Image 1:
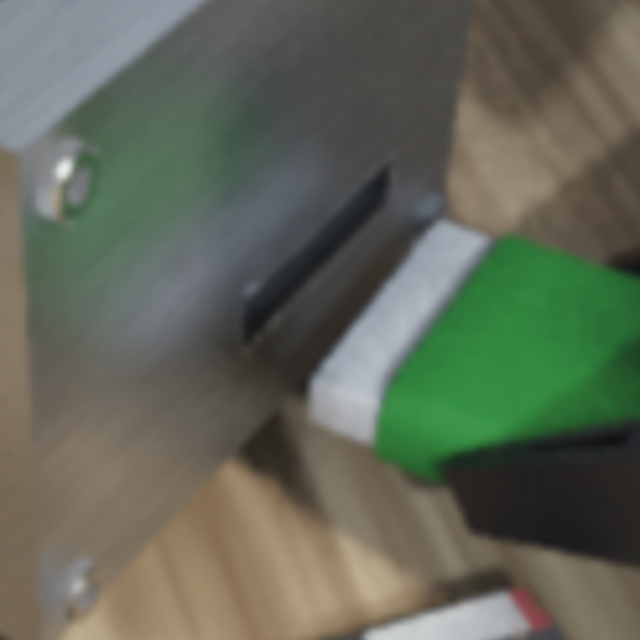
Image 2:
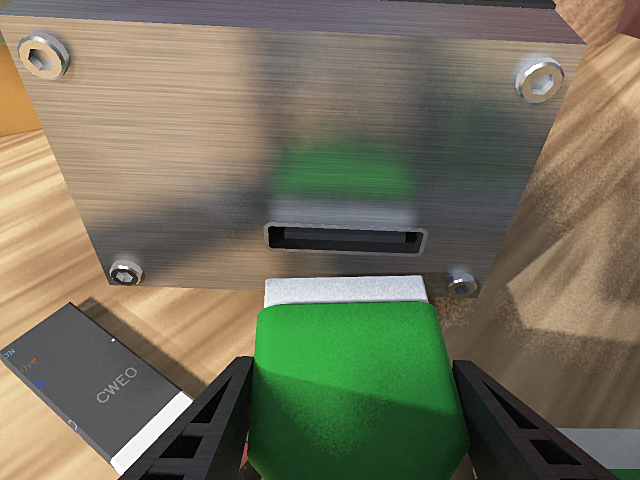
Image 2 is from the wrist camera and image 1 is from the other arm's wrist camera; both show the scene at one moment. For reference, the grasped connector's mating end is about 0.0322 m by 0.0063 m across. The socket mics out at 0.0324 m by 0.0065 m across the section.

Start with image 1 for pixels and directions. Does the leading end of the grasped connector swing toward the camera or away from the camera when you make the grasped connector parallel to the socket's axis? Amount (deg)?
Away, 2.5°
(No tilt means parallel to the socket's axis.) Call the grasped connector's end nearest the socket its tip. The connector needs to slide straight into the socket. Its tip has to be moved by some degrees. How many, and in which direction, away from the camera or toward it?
2.5 degrees, away from the camera.
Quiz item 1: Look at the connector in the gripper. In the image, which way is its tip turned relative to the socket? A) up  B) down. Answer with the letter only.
B
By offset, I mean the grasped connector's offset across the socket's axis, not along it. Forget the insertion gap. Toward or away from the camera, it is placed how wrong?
Too far away from the camera
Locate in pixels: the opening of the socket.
(319, 250)
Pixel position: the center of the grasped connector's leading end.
(375, 317)
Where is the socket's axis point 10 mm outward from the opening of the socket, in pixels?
(397, 282)
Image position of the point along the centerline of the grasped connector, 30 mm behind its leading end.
(622, 411)
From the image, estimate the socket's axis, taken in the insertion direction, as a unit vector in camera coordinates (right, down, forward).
[-0.84, -0.43, 0.34]
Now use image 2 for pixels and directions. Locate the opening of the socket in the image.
(345, 240)
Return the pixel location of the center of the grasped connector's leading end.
(343, 286)
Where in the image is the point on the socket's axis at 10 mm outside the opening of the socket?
(346, 275)
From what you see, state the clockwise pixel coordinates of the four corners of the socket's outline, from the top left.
(267, 225), (424, 232), (418, 253), (269, 247)
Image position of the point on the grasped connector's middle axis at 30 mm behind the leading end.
(356, 426)
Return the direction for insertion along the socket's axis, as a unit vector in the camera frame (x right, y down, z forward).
[0.01, -0.71, 0.70]
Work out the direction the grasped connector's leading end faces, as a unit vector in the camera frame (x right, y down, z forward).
[-0.04, -0.71, 0.70]
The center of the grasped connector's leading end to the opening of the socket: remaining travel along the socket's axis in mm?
7.8 mm
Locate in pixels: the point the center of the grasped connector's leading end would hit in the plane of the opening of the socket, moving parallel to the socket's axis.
(343, 259)
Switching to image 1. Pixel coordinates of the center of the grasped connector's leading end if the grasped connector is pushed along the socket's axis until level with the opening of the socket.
(316, 292)
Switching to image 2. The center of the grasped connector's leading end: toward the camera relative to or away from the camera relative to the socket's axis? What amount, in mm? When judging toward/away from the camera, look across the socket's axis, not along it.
Away, 5.8 mm
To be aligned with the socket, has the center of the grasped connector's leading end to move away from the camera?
No
